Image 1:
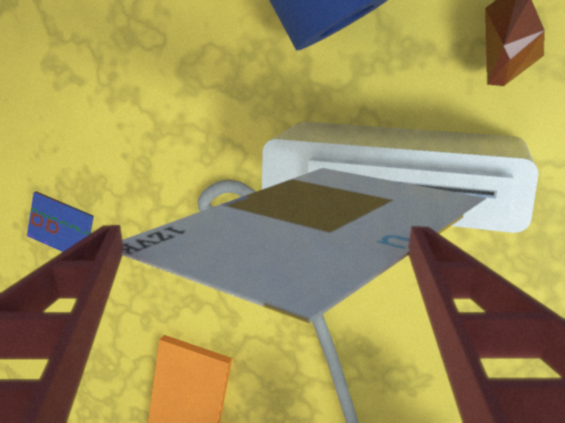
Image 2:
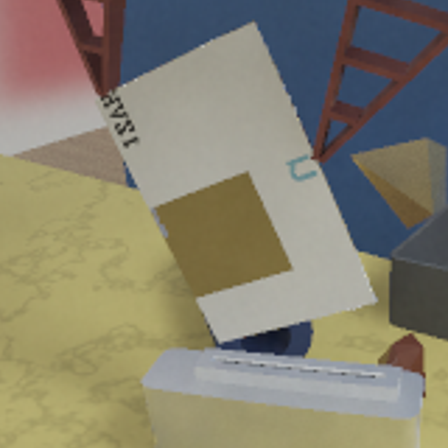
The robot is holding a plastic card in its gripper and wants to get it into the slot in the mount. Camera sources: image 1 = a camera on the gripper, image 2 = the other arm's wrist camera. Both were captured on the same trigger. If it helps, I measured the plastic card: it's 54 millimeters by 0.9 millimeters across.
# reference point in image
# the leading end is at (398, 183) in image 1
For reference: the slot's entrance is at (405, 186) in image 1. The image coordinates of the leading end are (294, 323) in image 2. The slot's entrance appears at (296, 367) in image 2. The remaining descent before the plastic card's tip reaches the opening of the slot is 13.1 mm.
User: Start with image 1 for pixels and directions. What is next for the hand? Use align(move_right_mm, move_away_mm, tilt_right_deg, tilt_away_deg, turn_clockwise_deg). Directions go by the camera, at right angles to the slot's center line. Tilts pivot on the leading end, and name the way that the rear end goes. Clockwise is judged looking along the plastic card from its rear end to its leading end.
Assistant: align(2.4, 3.8, 20, -7, 1)
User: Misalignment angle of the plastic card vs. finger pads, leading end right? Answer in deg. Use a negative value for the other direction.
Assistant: 38.3
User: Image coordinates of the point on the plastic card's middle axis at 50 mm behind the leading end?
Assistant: (301, 228)
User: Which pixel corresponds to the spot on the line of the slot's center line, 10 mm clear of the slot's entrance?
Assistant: (402, 194)
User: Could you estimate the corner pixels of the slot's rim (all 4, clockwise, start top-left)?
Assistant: (325, 176), (491, 192), (490, 196), (325, 180)
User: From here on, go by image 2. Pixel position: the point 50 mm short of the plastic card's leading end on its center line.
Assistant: (224, 176)
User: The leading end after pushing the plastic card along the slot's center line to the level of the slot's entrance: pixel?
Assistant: (296, 359)
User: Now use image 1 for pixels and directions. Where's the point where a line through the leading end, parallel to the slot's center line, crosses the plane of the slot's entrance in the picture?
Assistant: (402, 172)
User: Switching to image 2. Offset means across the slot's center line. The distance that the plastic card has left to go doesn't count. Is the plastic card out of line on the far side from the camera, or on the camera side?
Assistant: On the far side from the camera, 4.5 mm.
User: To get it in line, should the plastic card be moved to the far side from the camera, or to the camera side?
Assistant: To the camera side, 4.5 mm.
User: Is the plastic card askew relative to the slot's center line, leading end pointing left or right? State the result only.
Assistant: right
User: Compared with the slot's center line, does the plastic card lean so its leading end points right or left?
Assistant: right
